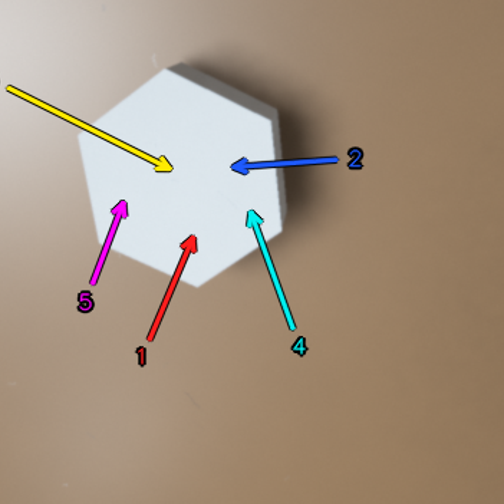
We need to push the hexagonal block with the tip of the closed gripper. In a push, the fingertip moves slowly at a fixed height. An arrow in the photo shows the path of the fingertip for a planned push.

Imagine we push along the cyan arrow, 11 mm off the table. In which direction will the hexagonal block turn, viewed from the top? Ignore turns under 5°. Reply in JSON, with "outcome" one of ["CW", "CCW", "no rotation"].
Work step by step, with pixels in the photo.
The push goes from (292, 328) to (250, 212).
In the photo, it goes mostly up.
The center of mass is at (189, 175).
The push's line passes right of the center of mass.
Pushing up, right of the center of mass, turns it counterclockwise.
Answer: {"outcome": "CCW"}
